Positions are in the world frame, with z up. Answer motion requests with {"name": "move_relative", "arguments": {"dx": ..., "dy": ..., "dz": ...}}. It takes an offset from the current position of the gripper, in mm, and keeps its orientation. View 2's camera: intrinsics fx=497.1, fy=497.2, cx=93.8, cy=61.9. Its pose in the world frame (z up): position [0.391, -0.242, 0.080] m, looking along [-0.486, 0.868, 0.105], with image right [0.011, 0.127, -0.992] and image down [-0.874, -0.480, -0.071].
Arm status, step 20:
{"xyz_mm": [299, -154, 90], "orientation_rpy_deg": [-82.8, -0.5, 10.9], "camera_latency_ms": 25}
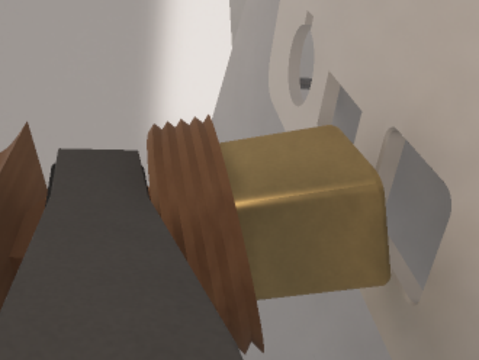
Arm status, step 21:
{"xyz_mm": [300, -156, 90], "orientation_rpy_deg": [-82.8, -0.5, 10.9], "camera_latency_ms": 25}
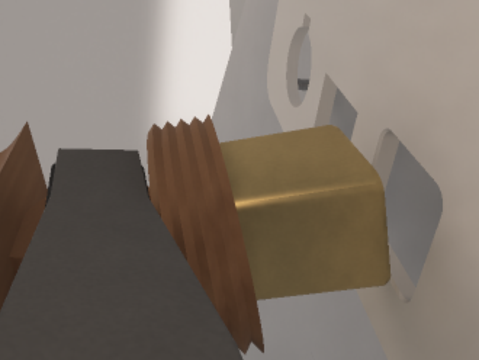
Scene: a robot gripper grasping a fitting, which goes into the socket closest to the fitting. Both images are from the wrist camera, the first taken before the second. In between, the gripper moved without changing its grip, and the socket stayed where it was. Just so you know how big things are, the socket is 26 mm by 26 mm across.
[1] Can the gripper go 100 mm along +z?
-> {"name": "move_relative", "arguments": {"dx": 0, "dy": 0, "dz": 100}}
